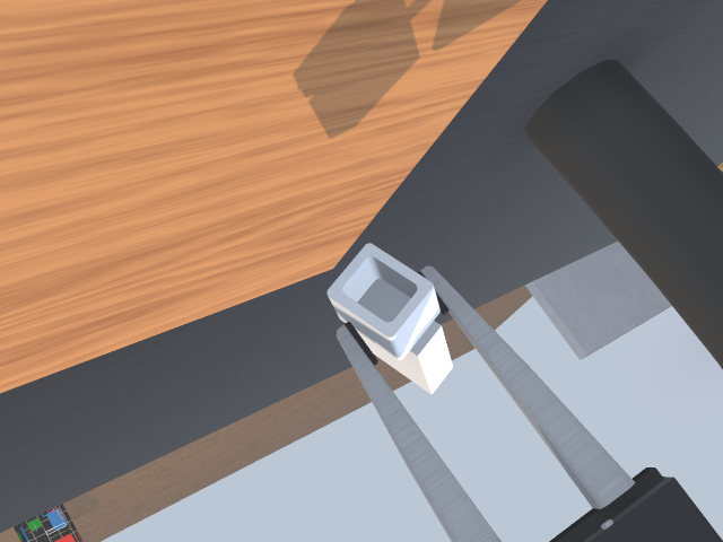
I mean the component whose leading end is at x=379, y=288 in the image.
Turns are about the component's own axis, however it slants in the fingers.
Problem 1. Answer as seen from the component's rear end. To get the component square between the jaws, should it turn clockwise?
no

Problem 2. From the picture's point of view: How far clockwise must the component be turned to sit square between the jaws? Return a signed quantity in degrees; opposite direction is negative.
16.6
